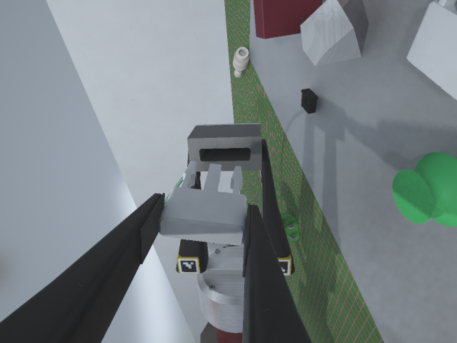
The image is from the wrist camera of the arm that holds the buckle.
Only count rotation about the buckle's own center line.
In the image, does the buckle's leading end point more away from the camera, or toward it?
Away
